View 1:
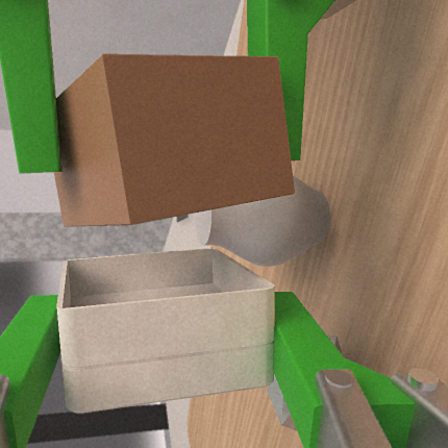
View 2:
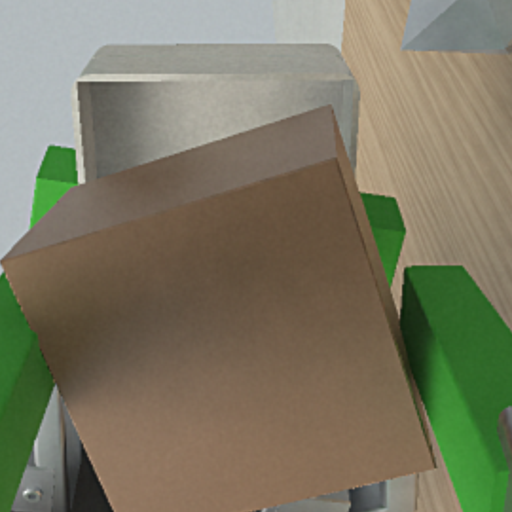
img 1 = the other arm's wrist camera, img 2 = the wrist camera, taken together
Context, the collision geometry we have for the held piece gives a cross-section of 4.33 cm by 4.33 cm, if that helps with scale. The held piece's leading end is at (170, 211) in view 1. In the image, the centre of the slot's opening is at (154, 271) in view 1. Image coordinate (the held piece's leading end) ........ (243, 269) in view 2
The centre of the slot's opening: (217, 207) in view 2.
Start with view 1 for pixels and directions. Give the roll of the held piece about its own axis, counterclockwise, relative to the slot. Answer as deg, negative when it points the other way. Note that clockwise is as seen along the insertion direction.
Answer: 19
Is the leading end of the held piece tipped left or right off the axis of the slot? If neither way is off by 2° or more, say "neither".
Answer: right
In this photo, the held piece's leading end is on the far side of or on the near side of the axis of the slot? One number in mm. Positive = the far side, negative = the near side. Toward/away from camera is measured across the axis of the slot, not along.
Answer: -3.0
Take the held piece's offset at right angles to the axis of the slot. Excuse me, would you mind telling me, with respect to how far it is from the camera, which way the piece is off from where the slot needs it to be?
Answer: Too near the camera
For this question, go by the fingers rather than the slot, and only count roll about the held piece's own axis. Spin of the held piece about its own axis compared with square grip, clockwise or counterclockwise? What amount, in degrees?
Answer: 19° counterclockwise
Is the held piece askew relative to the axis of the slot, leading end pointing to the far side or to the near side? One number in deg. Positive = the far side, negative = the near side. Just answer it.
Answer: -4
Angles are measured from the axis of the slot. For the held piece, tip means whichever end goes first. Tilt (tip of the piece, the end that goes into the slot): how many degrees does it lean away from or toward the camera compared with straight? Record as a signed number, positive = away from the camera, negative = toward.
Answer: -4°
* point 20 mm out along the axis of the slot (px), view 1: (150, 197)
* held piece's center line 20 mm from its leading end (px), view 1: (158, 132)
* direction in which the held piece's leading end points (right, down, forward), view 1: [0.15, 0.98, 0.11]
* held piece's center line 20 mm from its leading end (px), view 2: (230, 325)
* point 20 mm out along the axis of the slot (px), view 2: (215, 259)
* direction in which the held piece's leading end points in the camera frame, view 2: [0.09, -0.30, 0.95]
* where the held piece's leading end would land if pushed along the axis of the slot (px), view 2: (241, 226)
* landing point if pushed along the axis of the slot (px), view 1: (173, 273)
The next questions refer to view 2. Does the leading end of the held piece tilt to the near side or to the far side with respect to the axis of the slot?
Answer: far side
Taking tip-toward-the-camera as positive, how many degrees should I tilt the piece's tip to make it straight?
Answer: 5 degrees
